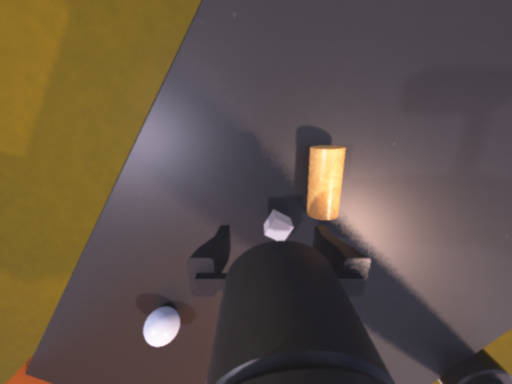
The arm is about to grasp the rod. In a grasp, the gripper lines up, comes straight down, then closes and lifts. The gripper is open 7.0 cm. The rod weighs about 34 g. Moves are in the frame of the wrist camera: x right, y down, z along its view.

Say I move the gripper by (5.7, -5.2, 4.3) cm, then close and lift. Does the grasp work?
Yes.

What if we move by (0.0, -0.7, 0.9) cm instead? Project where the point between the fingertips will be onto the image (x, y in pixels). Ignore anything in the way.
(271, 227)

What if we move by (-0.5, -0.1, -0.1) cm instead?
(266, 237)
